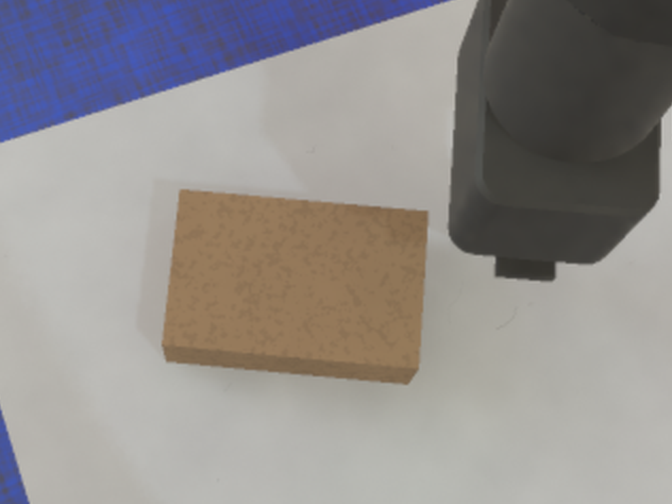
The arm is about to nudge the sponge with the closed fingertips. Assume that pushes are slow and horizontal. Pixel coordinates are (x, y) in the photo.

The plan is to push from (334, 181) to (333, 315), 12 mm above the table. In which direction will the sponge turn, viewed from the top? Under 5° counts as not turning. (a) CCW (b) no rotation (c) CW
c
